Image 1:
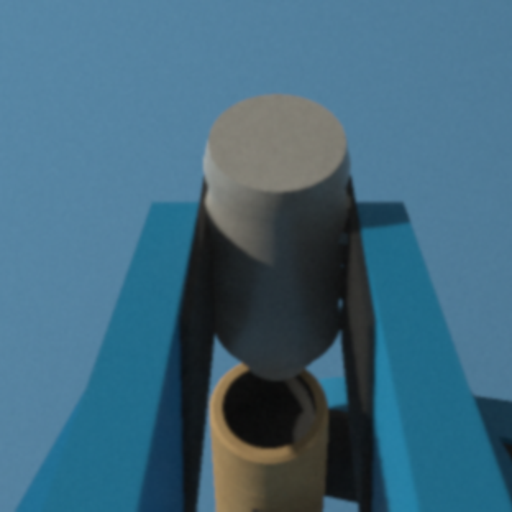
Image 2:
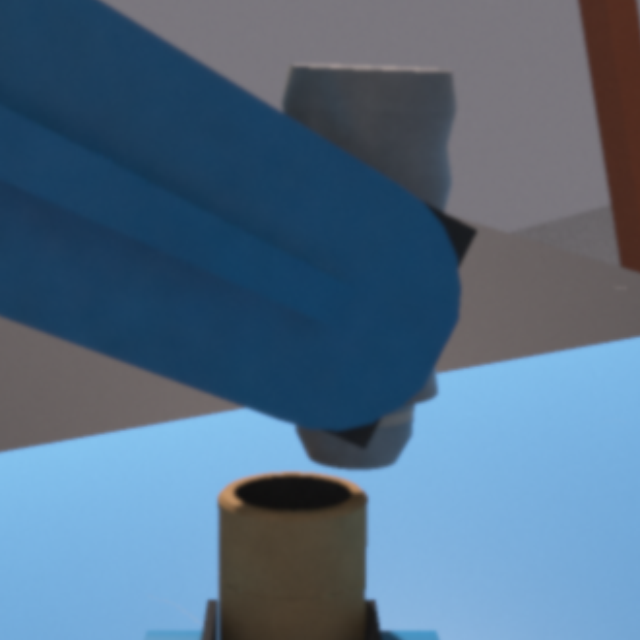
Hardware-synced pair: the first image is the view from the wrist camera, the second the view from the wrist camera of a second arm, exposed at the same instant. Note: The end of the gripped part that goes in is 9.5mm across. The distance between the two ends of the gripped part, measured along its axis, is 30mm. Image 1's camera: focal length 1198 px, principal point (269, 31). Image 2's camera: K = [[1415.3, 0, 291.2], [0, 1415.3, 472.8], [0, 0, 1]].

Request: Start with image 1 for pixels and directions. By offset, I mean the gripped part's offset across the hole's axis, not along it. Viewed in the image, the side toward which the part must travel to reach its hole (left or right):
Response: Left

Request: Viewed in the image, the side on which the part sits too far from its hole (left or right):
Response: Right

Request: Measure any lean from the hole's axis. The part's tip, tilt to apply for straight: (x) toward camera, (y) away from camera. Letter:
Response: y

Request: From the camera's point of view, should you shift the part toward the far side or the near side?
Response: The near side
